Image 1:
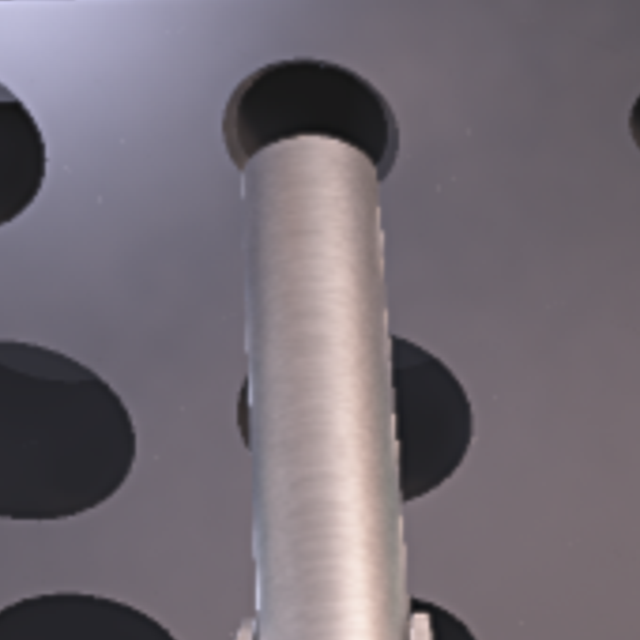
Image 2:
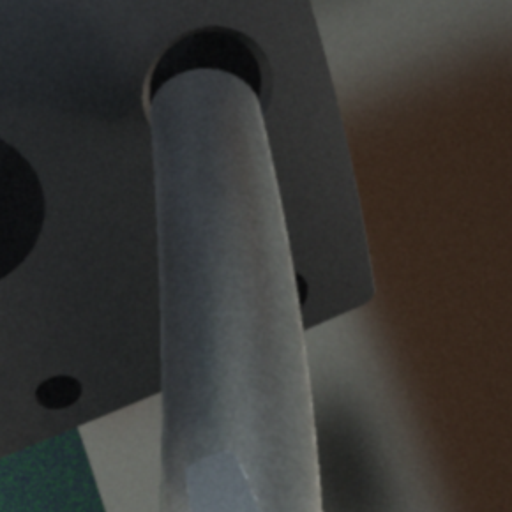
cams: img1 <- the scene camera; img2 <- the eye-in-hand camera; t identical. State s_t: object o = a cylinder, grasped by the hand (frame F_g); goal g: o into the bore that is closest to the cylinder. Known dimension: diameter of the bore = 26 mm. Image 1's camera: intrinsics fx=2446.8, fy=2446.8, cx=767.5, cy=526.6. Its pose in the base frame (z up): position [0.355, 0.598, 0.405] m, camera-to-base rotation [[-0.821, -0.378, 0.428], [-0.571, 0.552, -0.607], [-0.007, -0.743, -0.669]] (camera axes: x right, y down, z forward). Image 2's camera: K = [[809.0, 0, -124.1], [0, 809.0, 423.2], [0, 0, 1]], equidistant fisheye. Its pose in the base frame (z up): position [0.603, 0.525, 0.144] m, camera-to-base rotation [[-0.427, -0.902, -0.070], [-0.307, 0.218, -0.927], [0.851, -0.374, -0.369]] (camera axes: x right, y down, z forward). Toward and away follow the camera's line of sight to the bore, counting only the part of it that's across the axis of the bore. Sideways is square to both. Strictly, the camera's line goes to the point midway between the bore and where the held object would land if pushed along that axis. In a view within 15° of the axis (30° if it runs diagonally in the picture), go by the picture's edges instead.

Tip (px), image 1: (309, 171)
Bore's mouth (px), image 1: (311, 134)
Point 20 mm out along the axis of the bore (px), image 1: (300, 200)
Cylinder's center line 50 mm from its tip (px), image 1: (322, 414)
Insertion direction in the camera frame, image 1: [-0.05, -0.67, 0.74]
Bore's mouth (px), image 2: (209, 91)
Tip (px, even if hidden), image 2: (204, 109)
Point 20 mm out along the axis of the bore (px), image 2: (245, 134)
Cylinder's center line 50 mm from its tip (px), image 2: (228, 293)
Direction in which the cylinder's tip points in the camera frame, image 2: [0.19, -0.85, 0.49]
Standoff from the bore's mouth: 6.1 mm
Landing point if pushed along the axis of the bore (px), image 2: (194, 97)
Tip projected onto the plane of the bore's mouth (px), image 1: (312, 152)

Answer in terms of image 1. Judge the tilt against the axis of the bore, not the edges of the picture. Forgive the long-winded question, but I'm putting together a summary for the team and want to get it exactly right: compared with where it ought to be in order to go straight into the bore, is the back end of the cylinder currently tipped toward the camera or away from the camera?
Away

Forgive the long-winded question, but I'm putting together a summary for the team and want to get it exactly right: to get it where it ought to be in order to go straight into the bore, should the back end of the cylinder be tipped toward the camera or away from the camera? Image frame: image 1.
Toward

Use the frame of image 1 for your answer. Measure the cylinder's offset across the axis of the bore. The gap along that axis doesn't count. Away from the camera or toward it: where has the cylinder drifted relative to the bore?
Away from it

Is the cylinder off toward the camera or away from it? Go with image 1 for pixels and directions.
away

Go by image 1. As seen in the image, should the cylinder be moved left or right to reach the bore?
Left

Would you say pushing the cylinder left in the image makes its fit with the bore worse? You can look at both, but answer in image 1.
No

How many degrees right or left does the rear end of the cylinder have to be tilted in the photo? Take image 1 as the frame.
9° left.

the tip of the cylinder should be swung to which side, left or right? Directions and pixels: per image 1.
right

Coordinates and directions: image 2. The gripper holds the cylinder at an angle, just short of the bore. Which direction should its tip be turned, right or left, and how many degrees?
Left, 18 degrees

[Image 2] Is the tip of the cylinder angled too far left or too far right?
Too far right
